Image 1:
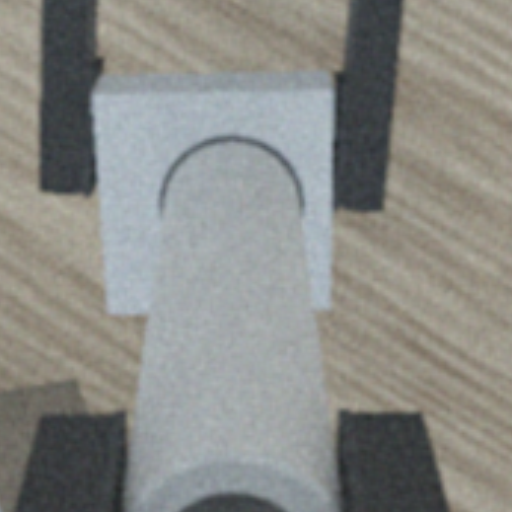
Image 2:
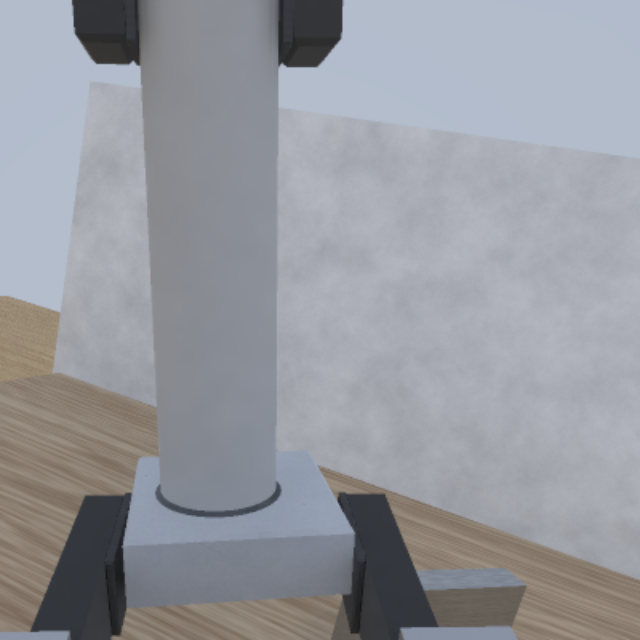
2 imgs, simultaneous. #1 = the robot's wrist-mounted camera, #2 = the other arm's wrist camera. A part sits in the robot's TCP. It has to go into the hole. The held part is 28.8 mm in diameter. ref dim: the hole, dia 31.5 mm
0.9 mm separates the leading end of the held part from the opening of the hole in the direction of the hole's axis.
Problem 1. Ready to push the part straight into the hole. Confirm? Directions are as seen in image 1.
Yes. It's lined up and straight, so slide it straight in.
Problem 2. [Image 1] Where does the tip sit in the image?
[231, 205]
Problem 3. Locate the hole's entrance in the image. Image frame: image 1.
[231, 204]
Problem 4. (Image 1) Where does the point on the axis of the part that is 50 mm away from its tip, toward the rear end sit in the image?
[231, 310]
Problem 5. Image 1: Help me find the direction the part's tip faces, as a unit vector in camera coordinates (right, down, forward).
[-0.02, -0.39, 0.92]
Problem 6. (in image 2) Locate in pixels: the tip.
[218, 486]
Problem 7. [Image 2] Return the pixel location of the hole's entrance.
[218, 489]
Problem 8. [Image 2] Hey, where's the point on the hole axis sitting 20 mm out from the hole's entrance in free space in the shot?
[217, 413]
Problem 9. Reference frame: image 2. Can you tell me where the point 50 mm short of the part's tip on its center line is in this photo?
[214, 283]
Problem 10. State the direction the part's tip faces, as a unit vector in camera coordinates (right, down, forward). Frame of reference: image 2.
[0.00, 0.96, 0.28]
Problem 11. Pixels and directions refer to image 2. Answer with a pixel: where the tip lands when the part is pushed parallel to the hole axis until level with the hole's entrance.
[218, 489]
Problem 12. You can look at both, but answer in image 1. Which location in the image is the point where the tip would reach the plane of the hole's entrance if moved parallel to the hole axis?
[231, 204]
